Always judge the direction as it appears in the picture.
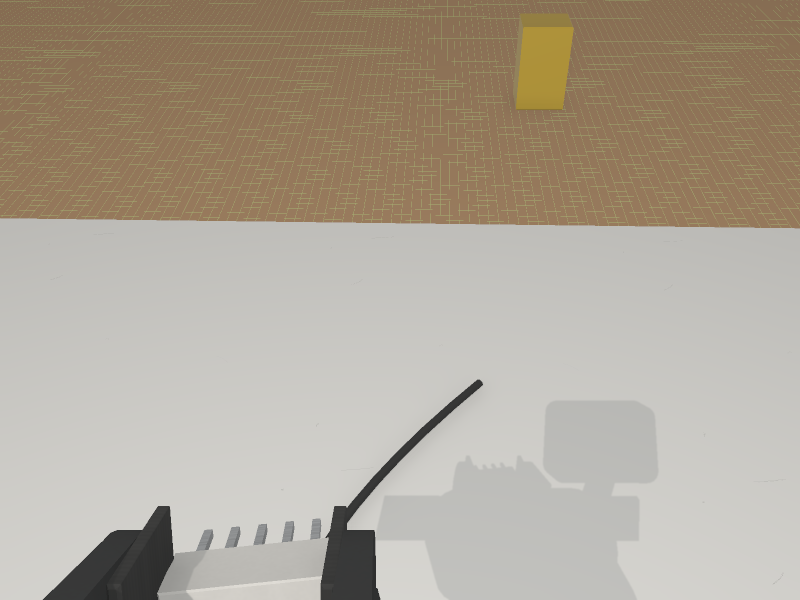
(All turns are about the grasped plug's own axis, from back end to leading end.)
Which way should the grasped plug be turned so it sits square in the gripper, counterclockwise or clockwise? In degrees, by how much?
4° clockwise

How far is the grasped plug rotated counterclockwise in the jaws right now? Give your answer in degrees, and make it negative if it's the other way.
4
